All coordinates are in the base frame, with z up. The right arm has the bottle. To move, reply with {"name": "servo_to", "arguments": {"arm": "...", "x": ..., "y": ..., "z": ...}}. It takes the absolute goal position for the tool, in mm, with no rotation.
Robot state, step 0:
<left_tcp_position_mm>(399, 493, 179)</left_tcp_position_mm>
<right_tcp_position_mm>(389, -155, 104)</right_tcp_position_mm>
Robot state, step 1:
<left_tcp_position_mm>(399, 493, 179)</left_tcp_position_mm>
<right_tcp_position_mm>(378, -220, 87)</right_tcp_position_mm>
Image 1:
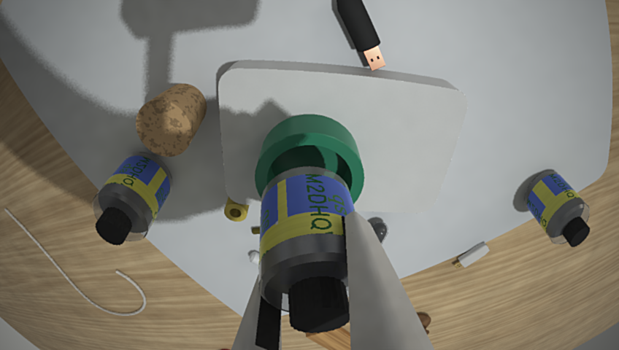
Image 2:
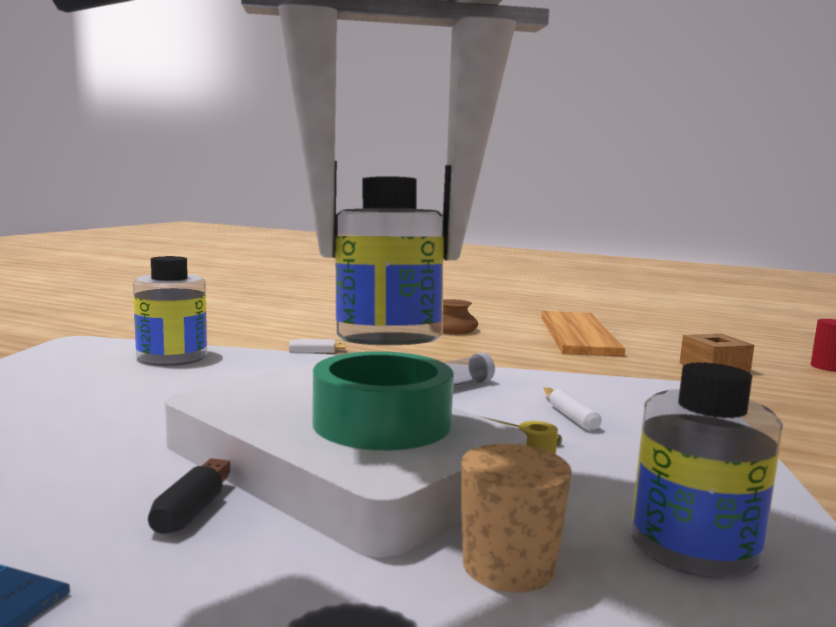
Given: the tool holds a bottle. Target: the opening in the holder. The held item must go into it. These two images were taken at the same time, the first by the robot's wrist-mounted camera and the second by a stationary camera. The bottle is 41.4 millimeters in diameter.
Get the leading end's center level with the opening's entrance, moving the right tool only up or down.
{"name": "servo_to", "arguments": {"arm": "right", "x": 378, "y": -220, "z": 74}}

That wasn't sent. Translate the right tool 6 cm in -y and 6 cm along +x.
{"name": "servo_to", "arguments": {"arm": "right", "x": 438, "y": -280, "z": 87}}

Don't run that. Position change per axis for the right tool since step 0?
(-11, -65, -17)
